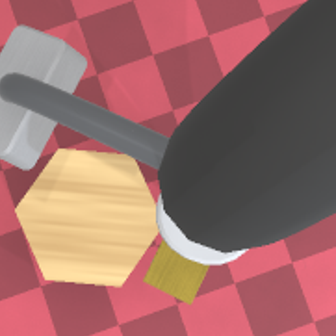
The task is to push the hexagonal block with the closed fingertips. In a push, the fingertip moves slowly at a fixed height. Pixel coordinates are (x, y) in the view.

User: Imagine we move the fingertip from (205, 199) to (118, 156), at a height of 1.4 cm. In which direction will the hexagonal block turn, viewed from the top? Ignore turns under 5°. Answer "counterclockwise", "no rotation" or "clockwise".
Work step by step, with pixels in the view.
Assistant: In the view, it goes mostly left.
The center of mass is at (91, 217).
The push's line passes above the center of mass.
Pushing left, above the center of mass, turns it counterclockwise.
Answer: counterclockwise
